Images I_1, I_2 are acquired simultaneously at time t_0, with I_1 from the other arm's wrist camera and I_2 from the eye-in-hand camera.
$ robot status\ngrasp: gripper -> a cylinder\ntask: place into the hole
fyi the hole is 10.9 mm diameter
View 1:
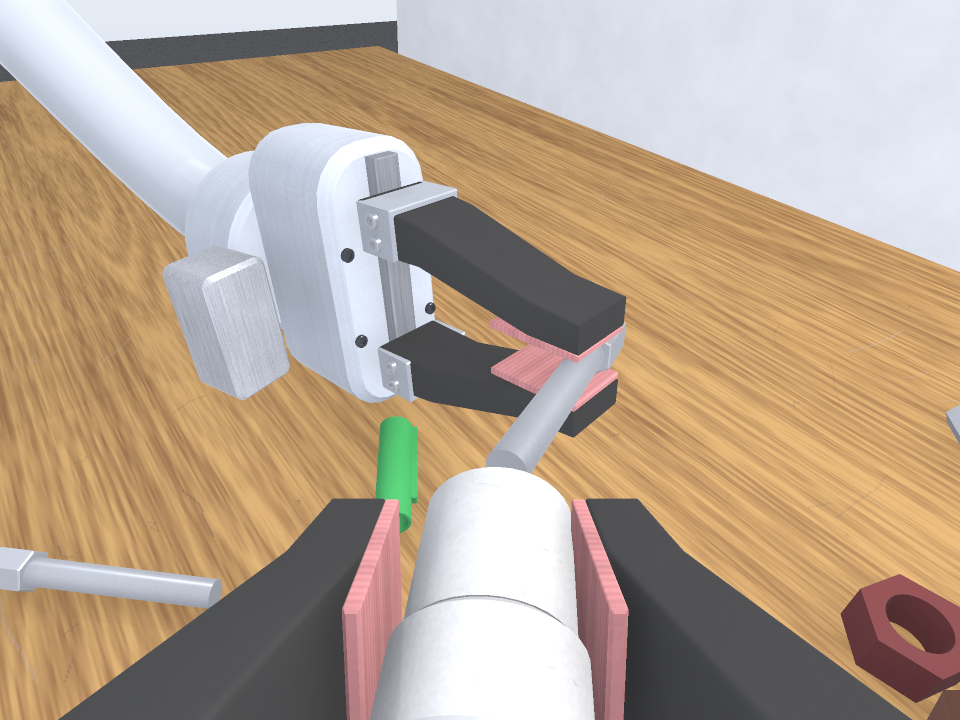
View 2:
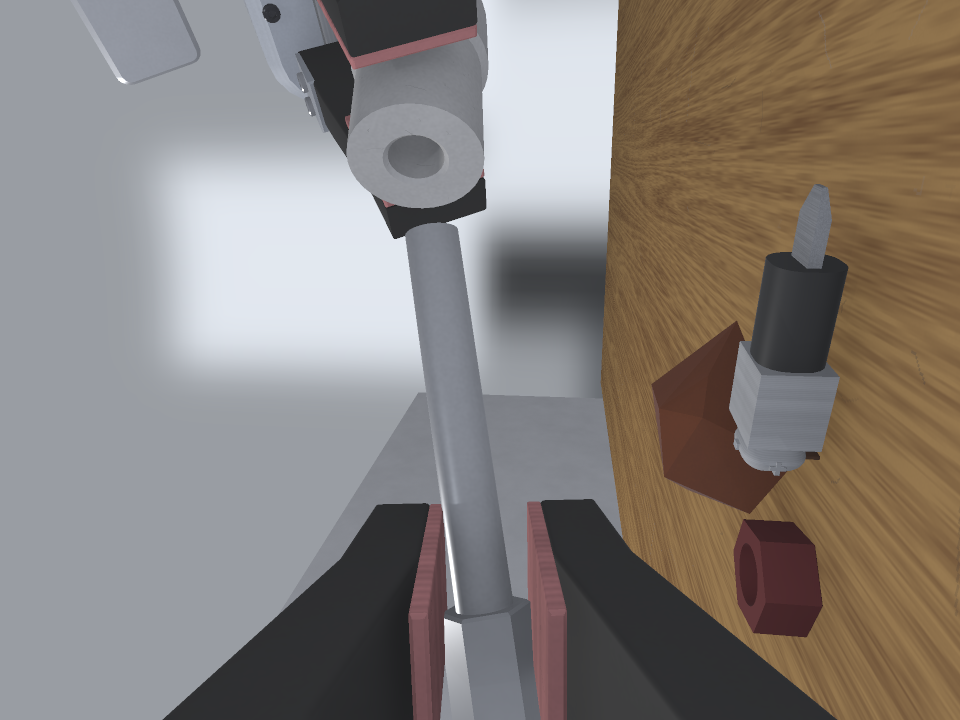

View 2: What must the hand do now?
Tilt the cylinder's back end 9.3 degrees left and 18.5 degrees closer to the camera, pivoting on its tip. Shift the cylinder 3.3 mm left. Then push it straight in.
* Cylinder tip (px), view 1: (506, 469)
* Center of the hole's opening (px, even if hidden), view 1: (498, 521)
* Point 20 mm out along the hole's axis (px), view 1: (504, 449)
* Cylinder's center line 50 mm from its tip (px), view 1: (574, 373)
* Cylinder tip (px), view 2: (431, 233)
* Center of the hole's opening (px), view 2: (416, 161)
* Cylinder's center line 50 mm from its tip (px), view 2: (472, 518)
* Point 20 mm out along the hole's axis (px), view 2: (412, 243)
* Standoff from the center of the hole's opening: 17.4 mm
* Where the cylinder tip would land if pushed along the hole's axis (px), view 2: (433, 162)
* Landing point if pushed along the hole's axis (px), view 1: (501, 534)
